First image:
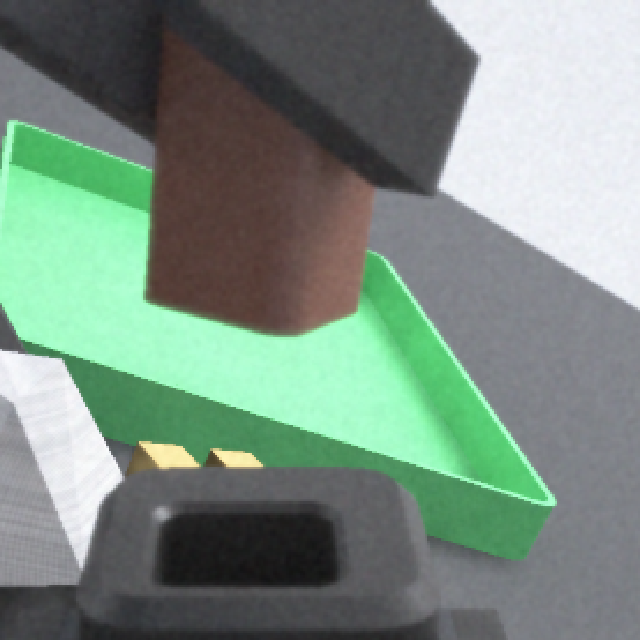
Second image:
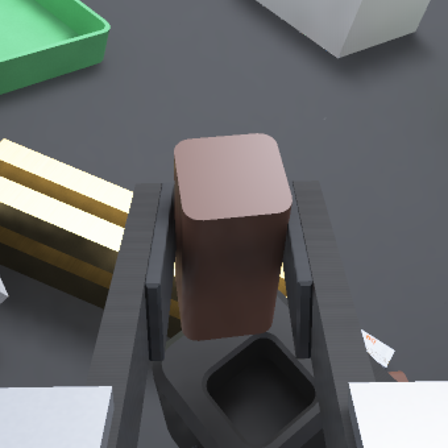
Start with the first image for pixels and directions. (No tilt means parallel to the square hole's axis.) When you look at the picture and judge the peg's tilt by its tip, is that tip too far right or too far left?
The tip is too far left.

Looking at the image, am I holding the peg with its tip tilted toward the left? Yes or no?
Yes

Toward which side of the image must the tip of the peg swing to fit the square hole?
Right

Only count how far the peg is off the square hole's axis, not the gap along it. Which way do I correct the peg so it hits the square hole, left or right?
left

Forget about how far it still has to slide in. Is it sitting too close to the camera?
No

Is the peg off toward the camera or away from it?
away

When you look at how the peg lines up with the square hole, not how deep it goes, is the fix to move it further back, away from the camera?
No
